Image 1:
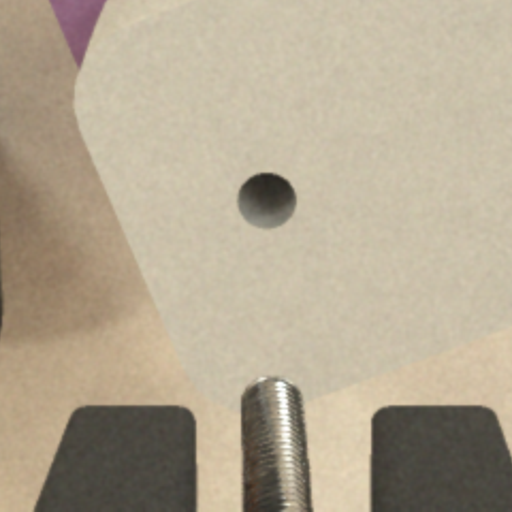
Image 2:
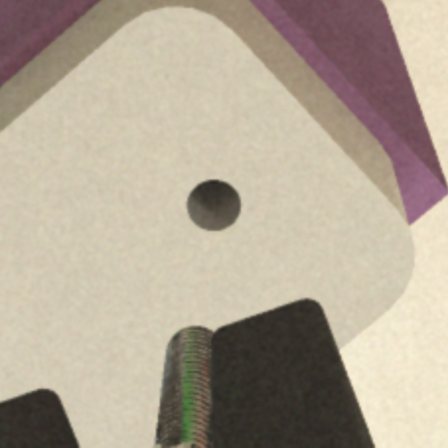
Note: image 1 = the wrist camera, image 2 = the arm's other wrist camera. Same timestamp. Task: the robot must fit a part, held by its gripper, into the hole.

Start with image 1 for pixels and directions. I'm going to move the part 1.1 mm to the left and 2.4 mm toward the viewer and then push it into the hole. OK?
Not yet. Swing the part's rear end 2.1 degrees to the left, pivoting on its leading end. Then make that move, and guide it straight in.
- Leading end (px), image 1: (272, 403)
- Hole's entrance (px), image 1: (266, 200)
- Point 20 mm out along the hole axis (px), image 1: (263, 280)
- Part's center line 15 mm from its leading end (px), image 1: (277, 497)
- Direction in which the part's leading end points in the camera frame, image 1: [-0.04, -0.22, 0.98]
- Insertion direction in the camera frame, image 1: [0.00, -0.20, 0.98]
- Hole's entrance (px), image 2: (213, 205)
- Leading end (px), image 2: (195, 351)
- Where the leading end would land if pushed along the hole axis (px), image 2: (196, 187)
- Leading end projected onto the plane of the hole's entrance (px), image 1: (278, 226)

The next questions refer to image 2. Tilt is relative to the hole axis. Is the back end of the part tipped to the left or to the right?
left

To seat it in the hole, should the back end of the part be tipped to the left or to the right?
right
